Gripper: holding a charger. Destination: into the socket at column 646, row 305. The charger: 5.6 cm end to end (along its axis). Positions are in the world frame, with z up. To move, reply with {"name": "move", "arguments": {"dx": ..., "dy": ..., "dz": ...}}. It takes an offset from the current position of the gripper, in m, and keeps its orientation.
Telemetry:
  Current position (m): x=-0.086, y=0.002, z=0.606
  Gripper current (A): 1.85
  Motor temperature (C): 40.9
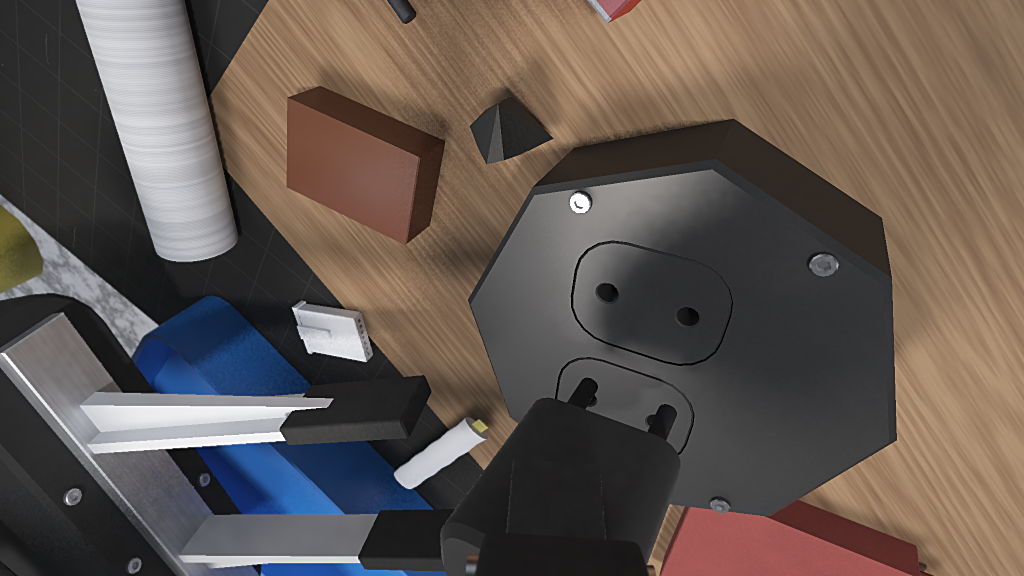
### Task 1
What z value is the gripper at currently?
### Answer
0.606
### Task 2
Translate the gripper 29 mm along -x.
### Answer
{"name": "move", "arguments": {"dx": -0.029, "dy": 0.000, "dz": 0.000}}
